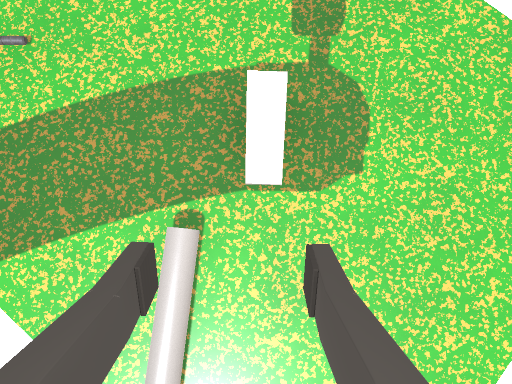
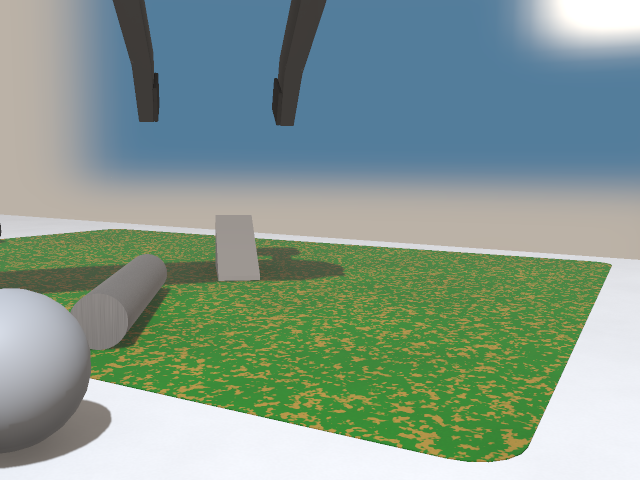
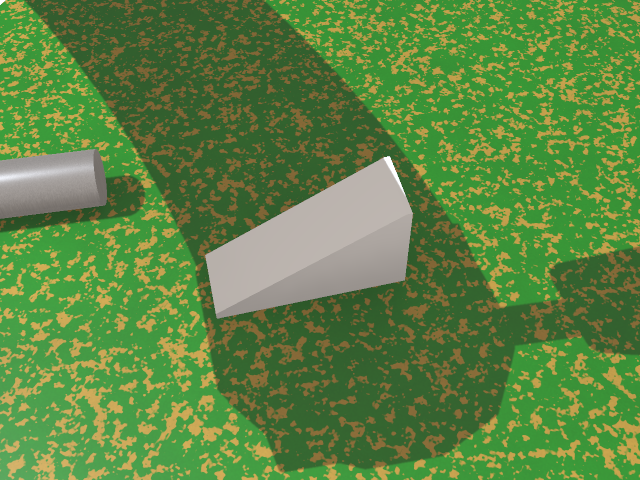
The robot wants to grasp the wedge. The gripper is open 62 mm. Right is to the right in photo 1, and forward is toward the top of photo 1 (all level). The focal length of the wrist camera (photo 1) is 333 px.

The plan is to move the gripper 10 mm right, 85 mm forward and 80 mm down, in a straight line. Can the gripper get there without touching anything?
Yes

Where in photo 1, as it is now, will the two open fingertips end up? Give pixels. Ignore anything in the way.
(209, 132) and (298, 133)

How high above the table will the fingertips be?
21 mm

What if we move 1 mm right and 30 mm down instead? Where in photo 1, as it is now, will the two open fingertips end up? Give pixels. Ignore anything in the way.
(176, 261) and (298, 262)

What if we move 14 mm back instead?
(155, 300) and (305, 301)

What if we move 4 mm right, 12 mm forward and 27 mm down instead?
(180, 236) and (303, 237)

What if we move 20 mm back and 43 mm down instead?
(178, 298) and (293, 299)
